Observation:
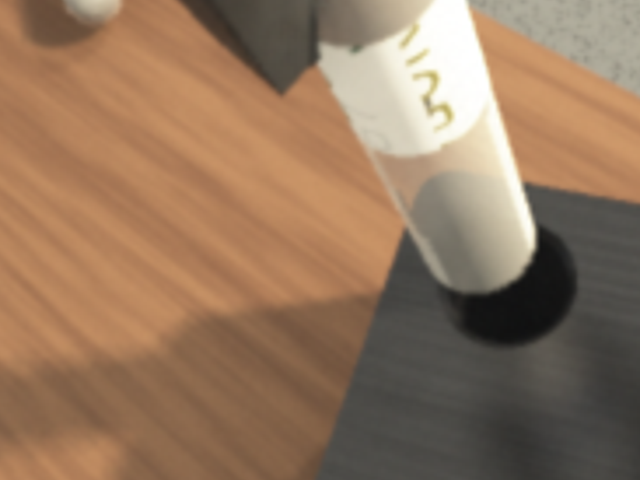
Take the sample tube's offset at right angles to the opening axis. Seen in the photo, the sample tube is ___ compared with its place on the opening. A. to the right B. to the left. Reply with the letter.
B
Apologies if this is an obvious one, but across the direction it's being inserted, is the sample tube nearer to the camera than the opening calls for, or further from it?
further
